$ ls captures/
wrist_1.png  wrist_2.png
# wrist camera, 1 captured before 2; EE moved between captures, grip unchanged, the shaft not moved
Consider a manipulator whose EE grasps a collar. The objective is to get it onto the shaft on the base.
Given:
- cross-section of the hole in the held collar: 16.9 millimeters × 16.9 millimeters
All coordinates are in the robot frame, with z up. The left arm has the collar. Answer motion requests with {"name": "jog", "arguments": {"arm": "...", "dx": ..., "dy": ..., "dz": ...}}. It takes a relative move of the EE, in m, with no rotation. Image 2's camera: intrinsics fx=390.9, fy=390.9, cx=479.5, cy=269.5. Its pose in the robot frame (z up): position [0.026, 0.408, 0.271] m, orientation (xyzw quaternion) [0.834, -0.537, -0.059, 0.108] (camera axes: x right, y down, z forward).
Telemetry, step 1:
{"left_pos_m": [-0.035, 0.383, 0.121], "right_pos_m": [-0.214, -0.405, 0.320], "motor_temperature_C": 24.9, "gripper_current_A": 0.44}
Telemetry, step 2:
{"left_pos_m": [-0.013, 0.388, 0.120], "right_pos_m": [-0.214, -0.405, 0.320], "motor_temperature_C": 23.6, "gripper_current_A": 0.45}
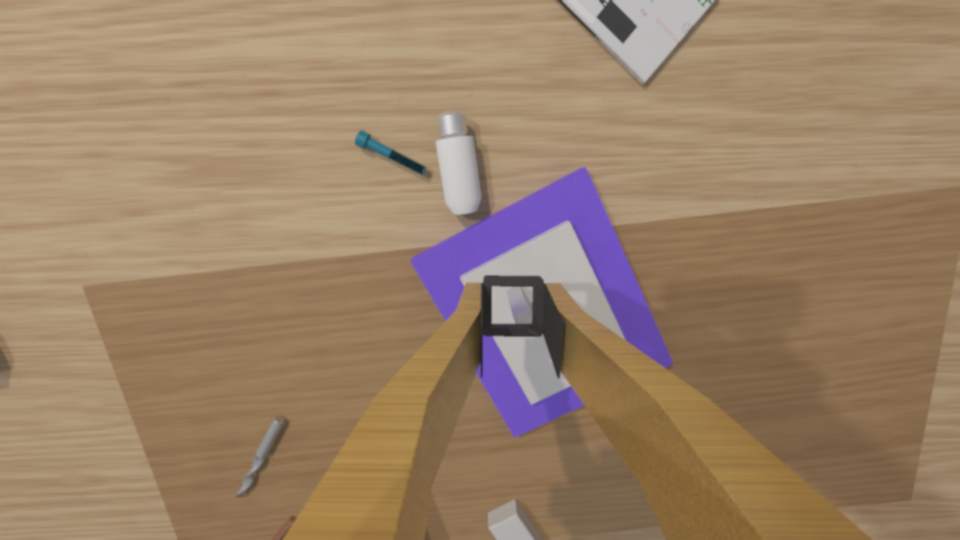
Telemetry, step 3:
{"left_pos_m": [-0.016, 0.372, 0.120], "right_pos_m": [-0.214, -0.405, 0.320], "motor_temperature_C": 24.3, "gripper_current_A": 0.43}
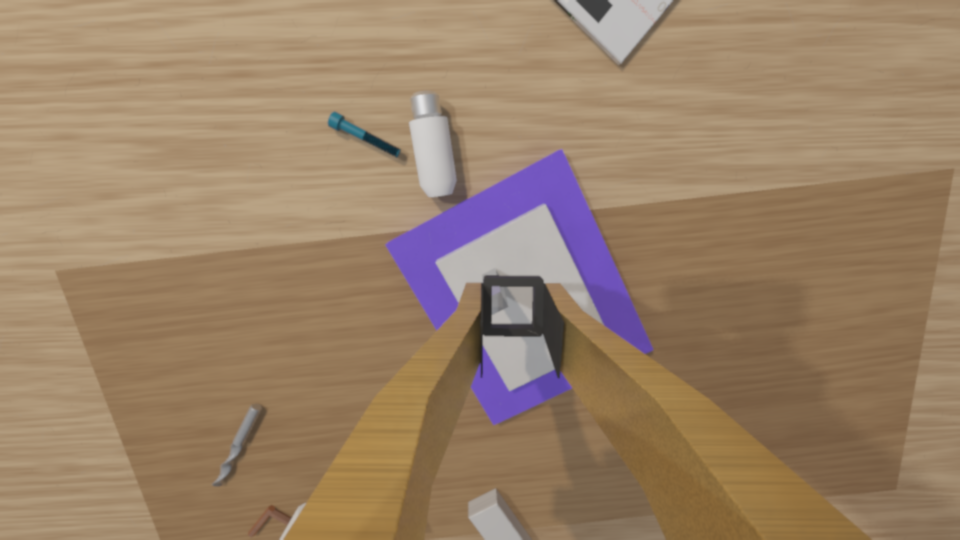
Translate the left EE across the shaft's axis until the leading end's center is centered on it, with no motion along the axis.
{"name": "jog", "arguments": {"arm": "left", "dx": -0.008, "dy": 0.002, "dz": 0.000}}
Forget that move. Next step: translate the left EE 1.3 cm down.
{"name": "jog", "arguments": {"arm": "left", "dx": 0.000, "dy": 0.000, "dz": -0.013}}
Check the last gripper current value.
0.43 A
